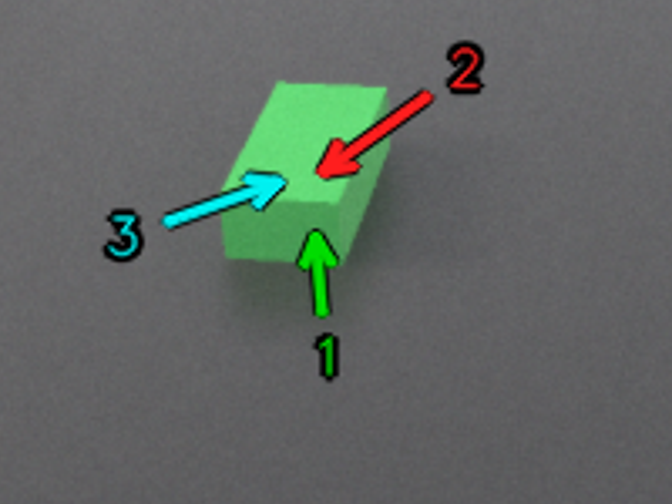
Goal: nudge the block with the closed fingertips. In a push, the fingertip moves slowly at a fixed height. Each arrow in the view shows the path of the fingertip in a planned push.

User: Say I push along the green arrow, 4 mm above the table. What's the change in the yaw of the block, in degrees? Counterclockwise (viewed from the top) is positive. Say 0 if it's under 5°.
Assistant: 0

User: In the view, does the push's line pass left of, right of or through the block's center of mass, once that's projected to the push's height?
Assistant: Through it

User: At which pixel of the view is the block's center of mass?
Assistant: (309, 169)
